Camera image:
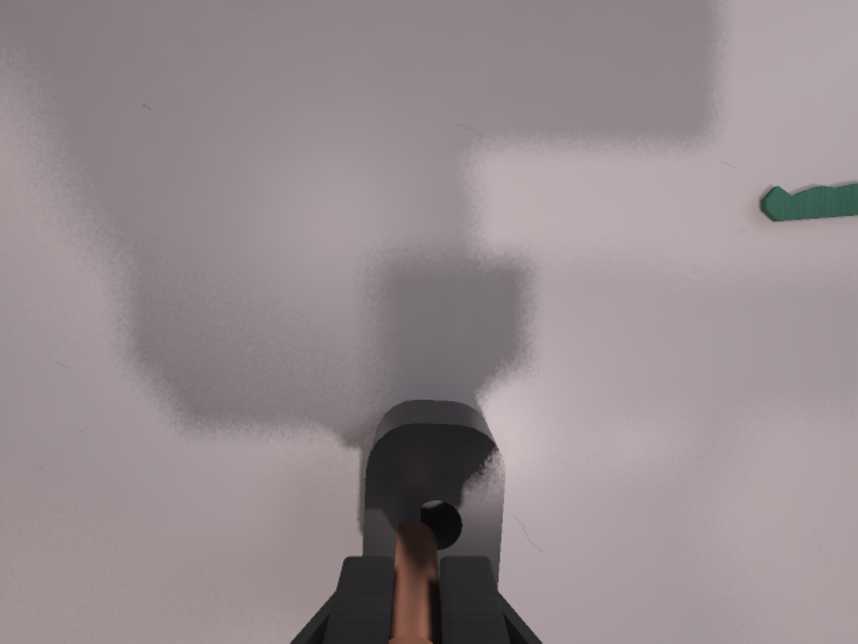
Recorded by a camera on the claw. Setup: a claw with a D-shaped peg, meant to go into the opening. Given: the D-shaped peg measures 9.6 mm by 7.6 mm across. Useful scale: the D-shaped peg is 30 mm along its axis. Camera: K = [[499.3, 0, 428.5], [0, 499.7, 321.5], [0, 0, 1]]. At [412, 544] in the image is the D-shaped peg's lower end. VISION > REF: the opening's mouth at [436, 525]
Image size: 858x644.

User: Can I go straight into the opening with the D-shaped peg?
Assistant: Not yet. Twist the D-shaped peg 2.5° clockwise, as seen from its tail end. Move the D-shaped peg 5.0 mm right. Then slide it straight in.
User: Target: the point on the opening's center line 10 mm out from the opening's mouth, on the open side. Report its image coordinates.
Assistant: [438, 551]
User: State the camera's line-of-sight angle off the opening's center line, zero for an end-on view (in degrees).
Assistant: 27.2
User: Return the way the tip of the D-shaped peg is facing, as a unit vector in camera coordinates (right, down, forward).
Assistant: [-0.02, -0.12, 0.99]
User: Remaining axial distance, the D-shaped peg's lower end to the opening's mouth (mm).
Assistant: 8.1 mm
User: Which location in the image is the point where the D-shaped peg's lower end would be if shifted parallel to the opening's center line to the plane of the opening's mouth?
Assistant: [412, 524]
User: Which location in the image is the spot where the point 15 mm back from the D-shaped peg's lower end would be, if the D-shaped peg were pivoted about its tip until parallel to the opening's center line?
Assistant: [410, 592]
